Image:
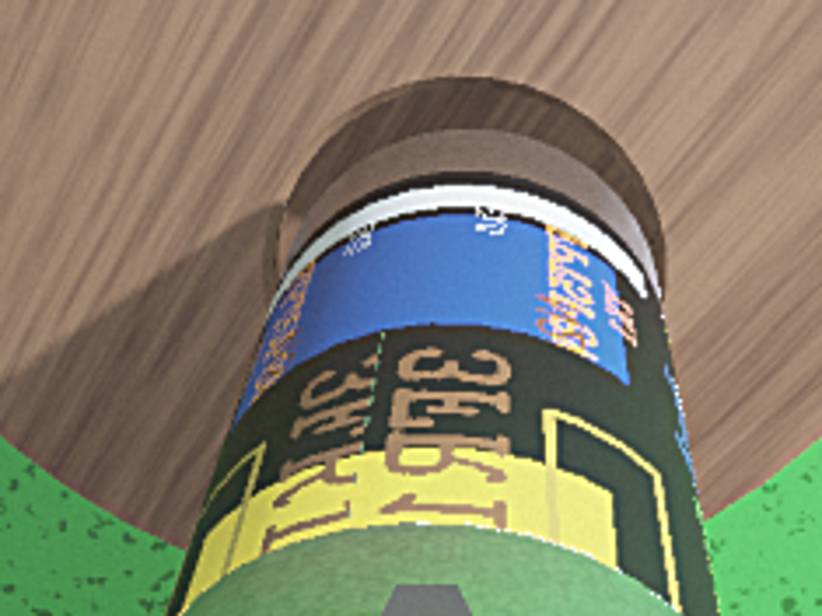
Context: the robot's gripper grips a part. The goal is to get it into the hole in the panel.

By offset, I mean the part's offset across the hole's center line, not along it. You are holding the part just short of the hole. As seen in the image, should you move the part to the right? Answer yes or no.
No
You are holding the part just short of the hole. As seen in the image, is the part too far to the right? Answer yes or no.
Yes
